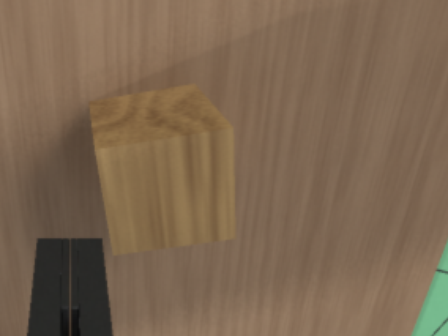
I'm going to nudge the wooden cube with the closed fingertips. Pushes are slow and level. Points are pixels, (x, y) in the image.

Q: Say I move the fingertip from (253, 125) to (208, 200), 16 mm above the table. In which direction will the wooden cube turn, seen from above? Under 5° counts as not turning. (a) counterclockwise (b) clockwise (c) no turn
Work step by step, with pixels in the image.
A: In the image, it goes mostly down.
The center of mass is at (156, 164).
The push's line passes right of the center of mass.
Pushing down, right of the center of mass, turns it clockwise.
Answer: b
